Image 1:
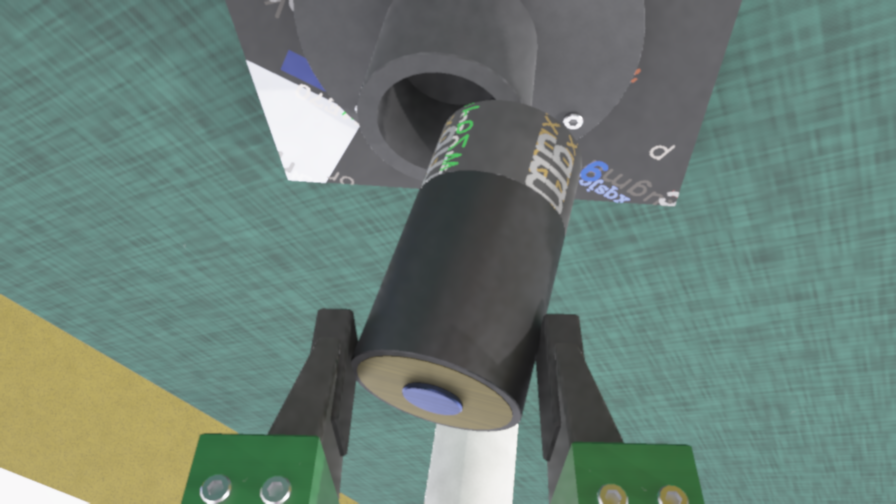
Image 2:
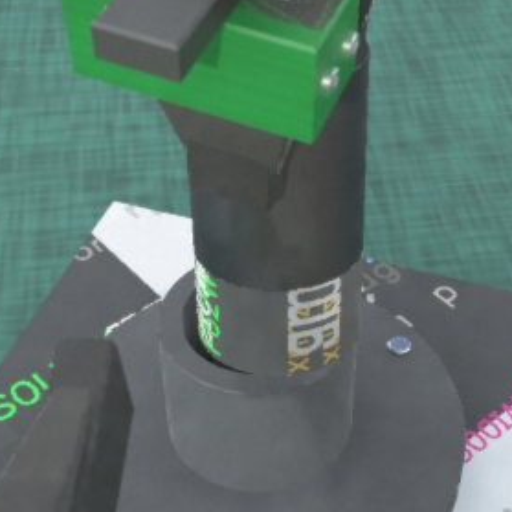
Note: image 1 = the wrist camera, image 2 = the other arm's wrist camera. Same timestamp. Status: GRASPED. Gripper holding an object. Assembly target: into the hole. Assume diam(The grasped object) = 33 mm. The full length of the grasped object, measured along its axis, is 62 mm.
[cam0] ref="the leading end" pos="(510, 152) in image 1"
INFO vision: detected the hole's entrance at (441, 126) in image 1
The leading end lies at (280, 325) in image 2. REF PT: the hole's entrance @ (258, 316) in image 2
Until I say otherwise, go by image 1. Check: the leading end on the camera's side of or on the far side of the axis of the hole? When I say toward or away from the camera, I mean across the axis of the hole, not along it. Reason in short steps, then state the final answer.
Image 1: leading end at (510, 152), hole at (441, 126)
Image 2: leading end at (280, 325), hole at (258, 316)
Let g be the gap along the axis, d the offset away from image 1's camera, and s the offset to the right in image 1
s ≈ 18.0 mm
In image 1 it looks 2.4 mm out along the axis: 0.68 g + 0.73 d - 0.05 s = 2.4
In image 2 it looks 4.3 mm across the axis (right is positive): -0.88 d - 0.48 s = 4.3
Solving: g = 20.6 mm, d = -14.7 mm
Answer: camera's side
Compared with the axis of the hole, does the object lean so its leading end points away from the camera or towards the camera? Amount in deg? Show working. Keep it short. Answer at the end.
If it were straight, the object would be seen about 44° from end-on
It's seen about 49° from end-on
Its rear end leans 49 - 44 = 5° away from the camera, so its leading end points towards the camera
Answer: towards, 5 degrees
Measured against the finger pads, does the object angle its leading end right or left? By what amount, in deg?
right, 15 degrees
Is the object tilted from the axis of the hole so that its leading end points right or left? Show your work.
Leading end at (510, 152)
50 mm back along its center line: (450, 343)
If it were straight, that would be at (488, 341)
The difference has a component of 36.6 px left
At about 5.29 px/mm, that's 36.6 / 5.29 = 6.9 mm
Its rear end leans asin(6.9 / 50) = 8° that way, so its leading end points right
Answer: right
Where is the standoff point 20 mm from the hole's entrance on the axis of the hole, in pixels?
(430, 180)
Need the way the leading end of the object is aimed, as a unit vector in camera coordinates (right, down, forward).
[0.28, -0.81, 0.52]
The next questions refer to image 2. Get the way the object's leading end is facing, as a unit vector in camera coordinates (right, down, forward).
[-0.02, 0.84, 0.55]
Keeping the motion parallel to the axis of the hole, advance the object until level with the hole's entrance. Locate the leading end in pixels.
(280, 391)
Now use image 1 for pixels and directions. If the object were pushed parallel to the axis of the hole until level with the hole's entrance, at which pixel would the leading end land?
(517, 94)
